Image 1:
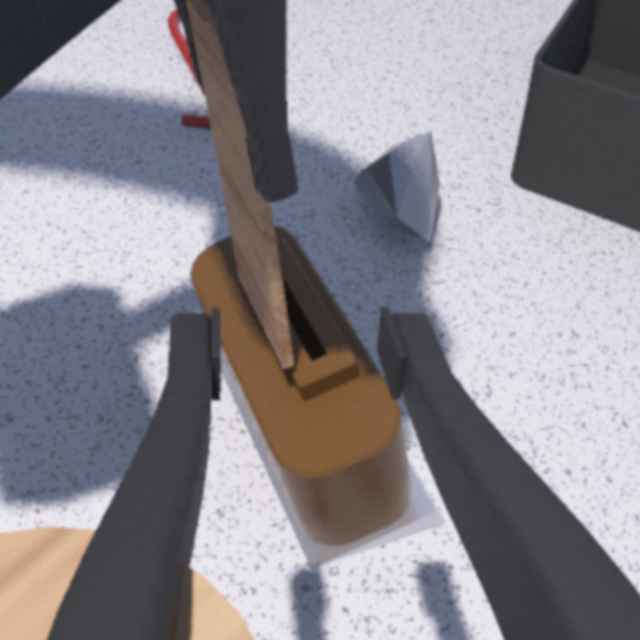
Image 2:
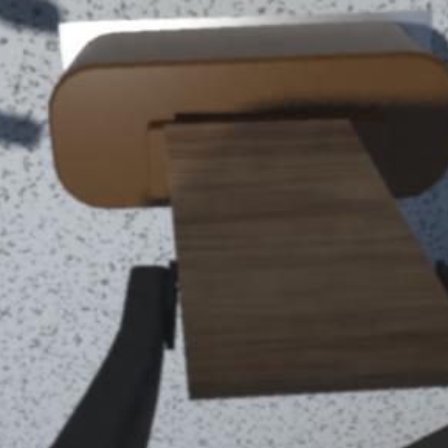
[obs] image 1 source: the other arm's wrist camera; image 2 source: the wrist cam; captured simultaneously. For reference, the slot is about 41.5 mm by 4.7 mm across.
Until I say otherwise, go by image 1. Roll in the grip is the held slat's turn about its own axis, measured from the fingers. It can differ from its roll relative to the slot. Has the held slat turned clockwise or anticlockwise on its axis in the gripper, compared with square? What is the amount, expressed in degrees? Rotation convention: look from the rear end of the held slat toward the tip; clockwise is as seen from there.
0 degrees
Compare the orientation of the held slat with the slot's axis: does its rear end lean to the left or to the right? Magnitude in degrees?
right, 6 degrees
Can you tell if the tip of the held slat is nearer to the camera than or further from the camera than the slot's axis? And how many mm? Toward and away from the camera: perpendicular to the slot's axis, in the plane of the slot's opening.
nearer, 4 mm
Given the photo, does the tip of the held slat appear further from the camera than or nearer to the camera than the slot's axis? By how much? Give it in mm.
nearer, 4 mm
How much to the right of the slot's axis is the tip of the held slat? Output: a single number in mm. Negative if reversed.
-8
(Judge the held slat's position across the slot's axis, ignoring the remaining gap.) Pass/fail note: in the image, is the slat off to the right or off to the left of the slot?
Off to the left
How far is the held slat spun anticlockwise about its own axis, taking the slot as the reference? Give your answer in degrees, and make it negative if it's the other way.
-2
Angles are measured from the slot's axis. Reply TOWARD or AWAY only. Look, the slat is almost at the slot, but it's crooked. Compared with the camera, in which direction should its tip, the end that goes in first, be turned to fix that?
AWAY
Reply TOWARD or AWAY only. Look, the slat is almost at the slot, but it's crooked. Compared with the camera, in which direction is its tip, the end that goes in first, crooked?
TOWARD
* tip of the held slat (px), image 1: (264, 318)
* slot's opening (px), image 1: (290, 305)
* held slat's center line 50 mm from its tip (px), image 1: (238, 160)
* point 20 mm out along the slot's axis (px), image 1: (275, 254)
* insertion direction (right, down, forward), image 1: [0.25, 0.65, 0.72]
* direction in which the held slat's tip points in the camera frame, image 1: [0.16, 0.74, 0.65]
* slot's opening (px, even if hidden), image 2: (268, 160)
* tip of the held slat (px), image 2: (256, 127)
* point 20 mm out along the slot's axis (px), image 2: (274, 192)
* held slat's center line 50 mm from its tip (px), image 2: (295, 247)
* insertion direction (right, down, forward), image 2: [0.00, -0.42, 0.91]
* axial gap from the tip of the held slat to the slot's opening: 2 mm
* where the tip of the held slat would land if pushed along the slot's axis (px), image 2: (256, 125)
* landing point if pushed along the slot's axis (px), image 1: (266, 323)
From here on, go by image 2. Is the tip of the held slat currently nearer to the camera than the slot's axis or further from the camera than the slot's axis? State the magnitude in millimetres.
nearer, 8 mm
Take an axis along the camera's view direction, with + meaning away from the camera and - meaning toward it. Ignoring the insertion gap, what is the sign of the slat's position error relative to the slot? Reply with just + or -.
-
